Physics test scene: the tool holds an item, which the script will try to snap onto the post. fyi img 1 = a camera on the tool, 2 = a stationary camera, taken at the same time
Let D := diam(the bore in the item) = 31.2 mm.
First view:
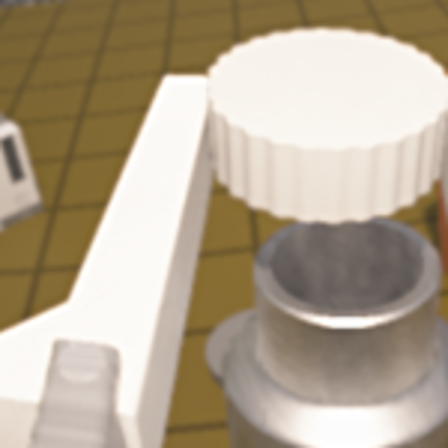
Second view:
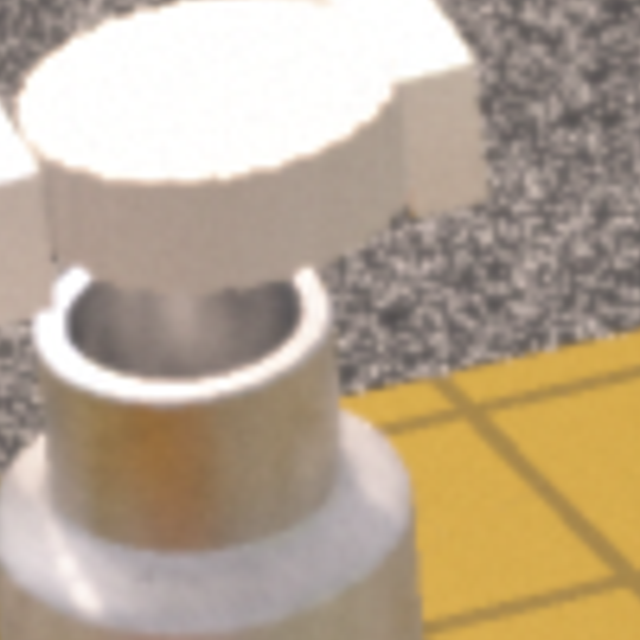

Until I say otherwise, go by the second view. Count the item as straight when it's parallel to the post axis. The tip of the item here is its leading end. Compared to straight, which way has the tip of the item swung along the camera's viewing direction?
Toward the camera
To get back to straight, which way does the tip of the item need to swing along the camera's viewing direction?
Away from the camera
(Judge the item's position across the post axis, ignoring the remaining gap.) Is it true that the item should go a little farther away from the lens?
Yes
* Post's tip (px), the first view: (347, 261)
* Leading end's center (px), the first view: (326, 150)
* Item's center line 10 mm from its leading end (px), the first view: (328, 95)
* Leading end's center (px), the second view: (222, 199)
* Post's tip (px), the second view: (182, 314)
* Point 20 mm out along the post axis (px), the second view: (166, 142)
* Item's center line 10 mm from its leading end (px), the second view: (210, 107)
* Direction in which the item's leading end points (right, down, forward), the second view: [0.13, 0.92, 0.38]
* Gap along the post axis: 16.8 mm
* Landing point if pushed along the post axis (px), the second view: (235, 344)
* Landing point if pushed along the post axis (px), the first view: (326, 236)
